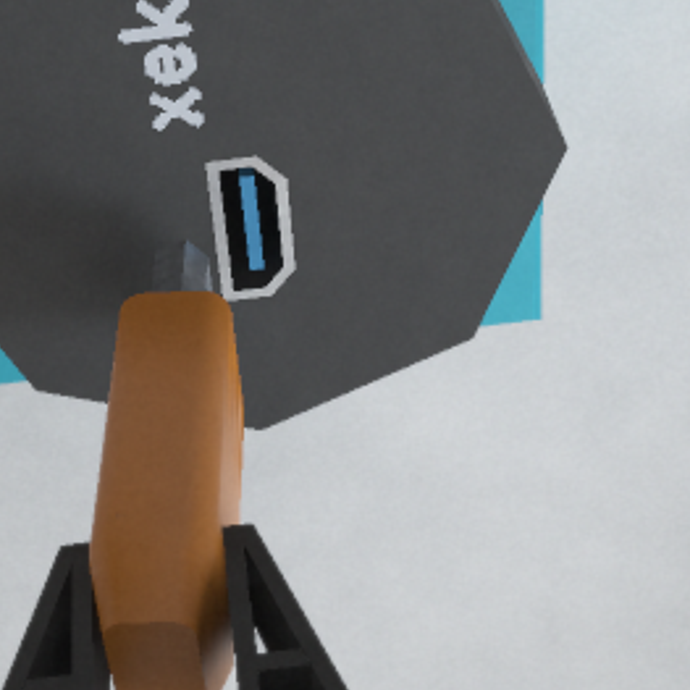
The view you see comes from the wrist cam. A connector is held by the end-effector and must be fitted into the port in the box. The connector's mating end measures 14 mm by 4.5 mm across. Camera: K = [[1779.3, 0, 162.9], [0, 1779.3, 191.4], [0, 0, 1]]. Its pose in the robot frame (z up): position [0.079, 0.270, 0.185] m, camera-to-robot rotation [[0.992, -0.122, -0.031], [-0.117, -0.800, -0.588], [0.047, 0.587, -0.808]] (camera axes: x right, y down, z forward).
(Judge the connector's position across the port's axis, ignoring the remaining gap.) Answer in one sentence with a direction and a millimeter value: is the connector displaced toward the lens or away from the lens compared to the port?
It is displaced 3.2 mm away from the lens.
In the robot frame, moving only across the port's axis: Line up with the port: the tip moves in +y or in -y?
+y
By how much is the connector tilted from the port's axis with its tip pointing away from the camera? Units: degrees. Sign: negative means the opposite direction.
-2
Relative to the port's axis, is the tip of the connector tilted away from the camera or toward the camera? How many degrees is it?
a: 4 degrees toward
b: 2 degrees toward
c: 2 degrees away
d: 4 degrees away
b
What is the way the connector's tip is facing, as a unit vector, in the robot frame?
[0.12, 0.03, -0.99]
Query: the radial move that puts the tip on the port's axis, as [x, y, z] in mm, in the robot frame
[6.7, 3.1, 0.0]
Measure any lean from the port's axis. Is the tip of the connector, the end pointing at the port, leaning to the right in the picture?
Yes
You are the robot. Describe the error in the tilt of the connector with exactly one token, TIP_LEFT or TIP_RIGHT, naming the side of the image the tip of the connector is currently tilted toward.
TIP_RIGHT
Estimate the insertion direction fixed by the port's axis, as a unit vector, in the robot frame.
[0.00, 0.00, -1.00]
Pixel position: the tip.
[189, 295]
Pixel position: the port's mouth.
[252, 229]
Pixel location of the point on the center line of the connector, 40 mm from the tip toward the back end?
[160, 641]
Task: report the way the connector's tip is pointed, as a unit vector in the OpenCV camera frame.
[0.07, -0.62, 0.78]
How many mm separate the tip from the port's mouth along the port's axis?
4.9 mm
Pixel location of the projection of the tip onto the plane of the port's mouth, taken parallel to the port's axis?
[186, 263]
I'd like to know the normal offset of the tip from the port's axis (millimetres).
7.4 mm
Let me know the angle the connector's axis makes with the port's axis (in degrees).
7 degrees
